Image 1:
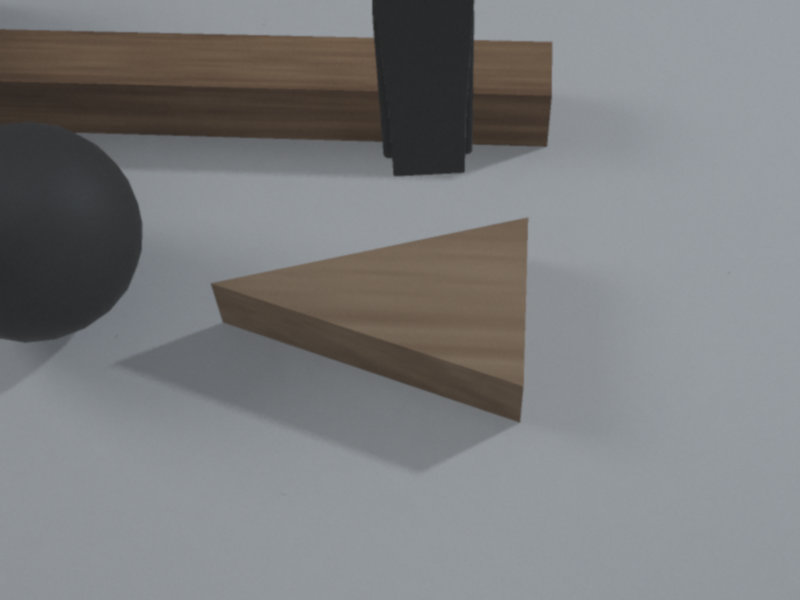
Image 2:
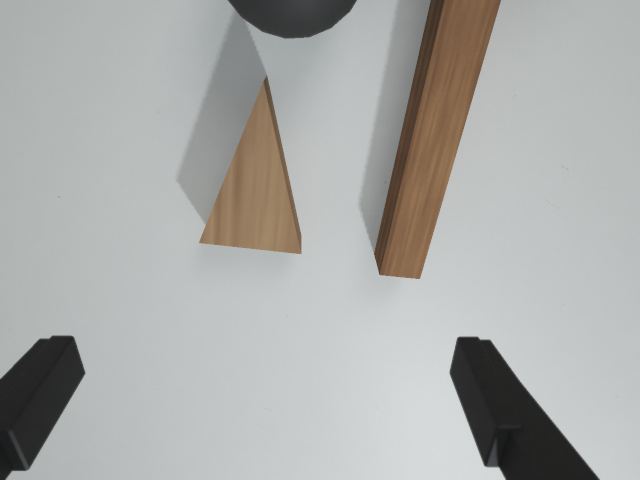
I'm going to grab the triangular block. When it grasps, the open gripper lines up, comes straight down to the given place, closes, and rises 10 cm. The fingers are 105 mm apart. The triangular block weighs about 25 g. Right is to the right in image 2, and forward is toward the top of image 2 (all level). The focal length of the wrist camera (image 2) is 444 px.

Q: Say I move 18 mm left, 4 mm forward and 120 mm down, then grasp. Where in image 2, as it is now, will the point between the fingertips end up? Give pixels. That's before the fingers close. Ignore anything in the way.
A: (250, 183)

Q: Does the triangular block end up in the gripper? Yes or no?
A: Yes

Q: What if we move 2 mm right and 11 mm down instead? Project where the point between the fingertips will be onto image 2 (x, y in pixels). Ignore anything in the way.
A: (277, 328)

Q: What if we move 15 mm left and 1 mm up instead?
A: (214, 358)

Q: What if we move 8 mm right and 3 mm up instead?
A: (297, 362)
